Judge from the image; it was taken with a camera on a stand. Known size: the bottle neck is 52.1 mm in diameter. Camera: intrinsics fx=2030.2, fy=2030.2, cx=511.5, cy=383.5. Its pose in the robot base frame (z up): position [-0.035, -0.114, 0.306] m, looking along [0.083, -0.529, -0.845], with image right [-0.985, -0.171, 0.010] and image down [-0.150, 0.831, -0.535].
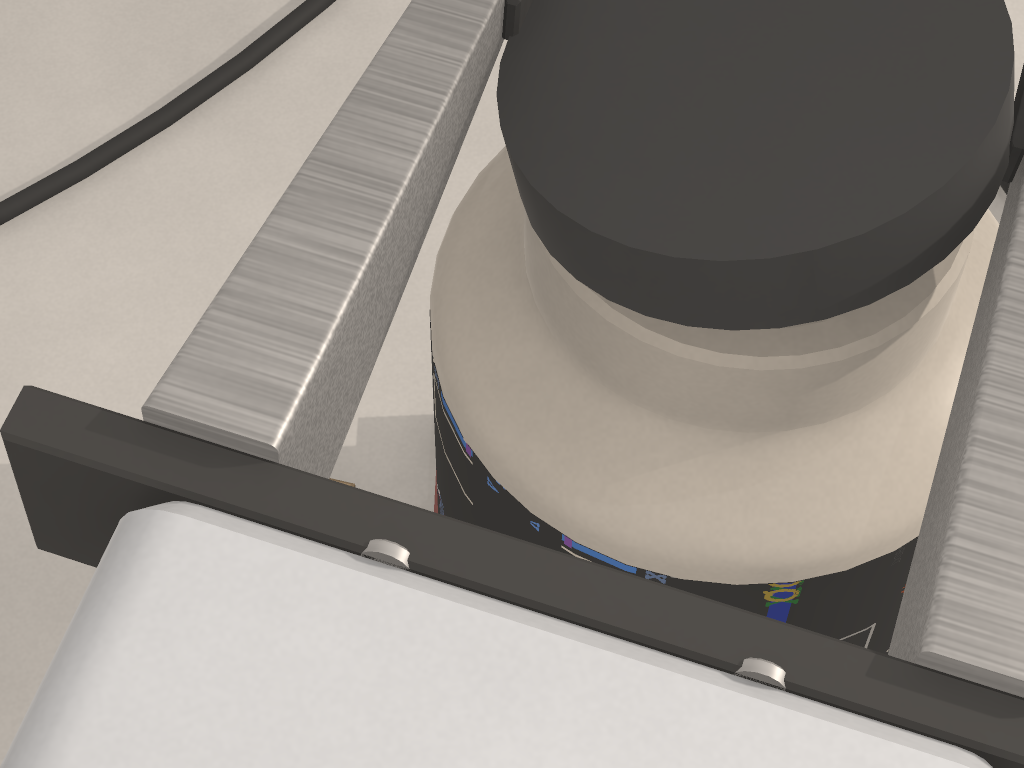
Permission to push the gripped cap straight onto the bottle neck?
Not yet. Tilt the gripped cap's back end 12° right, pivoting on its lower end. Then push it straight on.
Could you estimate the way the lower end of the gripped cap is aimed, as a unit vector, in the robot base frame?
[-0.21, 0.03, -0.98]
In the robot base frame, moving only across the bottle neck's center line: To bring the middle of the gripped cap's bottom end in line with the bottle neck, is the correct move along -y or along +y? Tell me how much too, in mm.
0 mm
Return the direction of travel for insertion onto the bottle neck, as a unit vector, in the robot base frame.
[0.00, 0.00, -1.00]
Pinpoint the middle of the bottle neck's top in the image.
[752, 175]
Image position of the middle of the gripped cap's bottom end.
[759, 134]
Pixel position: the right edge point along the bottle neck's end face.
[969, 210]
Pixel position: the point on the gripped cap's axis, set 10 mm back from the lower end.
[750, 71]
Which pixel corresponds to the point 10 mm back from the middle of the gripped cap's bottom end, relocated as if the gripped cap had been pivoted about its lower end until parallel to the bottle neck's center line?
[769, 74]
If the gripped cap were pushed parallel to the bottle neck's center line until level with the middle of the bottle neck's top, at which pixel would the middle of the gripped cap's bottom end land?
[752, 175]
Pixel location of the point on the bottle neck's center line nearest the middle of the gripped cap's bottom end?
[759, 134]
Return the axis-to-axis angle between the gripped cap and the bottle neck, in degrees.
12°
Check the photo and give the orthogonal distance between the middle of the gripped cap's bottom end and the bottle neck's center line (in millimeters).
0 mm
